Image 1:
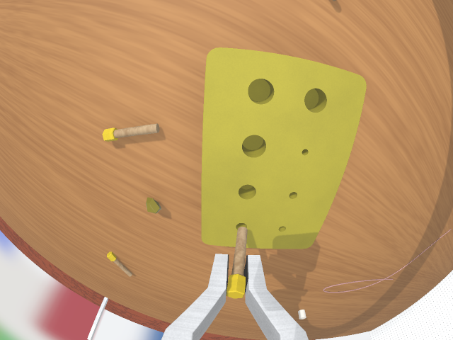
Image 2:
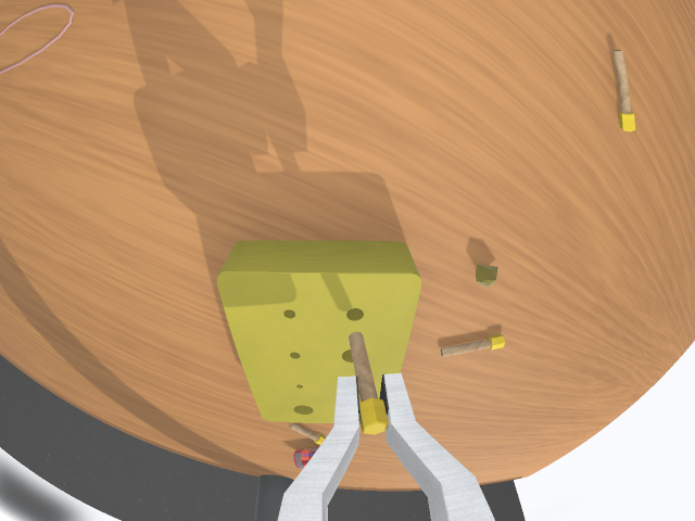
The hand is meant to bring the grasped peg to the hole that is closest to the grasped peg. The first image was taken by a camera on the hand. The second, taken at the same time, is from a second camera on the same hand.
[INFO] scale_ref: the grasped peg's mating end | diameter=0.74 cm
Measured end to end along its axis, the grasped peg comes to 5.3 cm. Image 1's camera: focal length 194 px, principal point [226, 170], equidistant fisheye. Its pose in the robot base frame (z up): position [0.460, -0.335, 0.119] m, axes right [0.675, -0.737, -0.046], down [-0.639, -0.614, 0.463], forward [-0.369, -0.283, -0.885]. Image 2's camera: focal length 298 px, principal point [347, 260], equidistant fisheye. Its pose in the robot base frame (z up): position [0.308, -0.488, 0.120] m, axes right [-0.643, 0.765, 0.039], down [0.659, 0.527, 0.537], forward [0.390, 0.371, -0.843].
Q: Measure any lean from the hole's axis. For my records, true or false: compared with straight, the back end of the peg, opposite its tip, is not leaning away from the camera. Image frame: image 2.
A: True
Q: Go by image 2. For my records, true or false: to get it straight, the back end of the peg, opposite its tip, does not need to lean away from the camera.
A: False
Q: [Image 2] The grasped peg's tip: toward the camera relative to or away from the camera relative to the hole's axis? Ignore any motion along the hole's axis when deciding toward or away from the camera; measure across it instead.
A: away
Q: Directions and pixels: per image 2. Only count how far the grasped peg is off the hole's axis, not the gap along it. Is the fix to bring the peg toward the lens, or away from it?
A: Toward the lens, 6.3 mm.
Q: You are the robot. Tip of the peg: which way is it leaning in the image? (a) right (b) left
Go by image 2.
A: b
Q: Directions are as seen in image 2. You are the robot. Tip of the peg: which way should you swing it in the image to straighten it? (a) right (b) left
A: a
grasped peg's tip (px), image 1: [242, 229]
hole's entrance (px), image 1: [241, 226]
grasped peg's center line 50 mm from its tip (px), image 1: [235, 290]
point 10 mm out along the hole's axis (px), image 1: [241, 235]
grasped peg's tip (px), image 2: [355, 336]
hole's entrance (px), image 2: [355, 314]
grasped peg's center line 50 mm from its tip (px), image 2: [374, 422]
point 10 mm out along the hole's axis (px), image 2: [356, 328]
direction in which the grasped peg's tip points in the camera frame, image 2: [-0.13, -0.50, 0.85]
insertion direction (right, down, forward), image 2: [-0.04, -0.54, 0.84]
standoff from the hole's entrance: 9.5 mm
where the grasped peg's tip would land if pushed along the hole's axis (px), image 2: [354, 323]
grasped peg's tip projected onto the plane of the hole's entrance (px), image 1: [242, 221]
